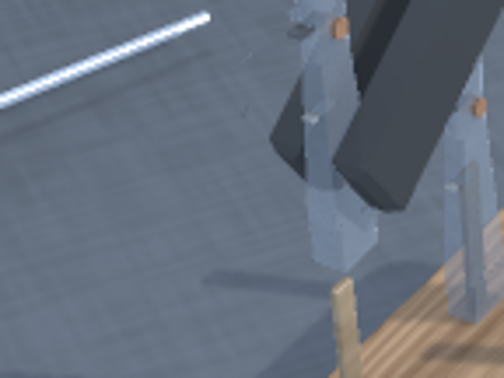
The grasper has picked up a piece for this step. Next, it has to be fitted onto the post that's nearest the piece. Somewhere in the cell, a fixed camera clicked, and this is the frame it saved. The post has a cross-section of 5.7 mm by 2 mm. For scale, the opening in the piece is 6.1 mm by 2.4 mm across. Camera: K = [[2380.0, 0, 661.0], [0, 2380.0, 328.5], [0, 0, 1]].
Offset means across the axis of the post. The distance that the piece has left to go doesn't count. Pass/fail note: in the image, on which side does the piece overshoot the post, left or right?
Right
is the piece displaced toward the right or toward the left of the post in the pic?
toward the right
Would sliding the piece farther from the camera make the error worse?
Yes
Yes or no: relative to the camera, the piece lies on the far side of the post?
Yes
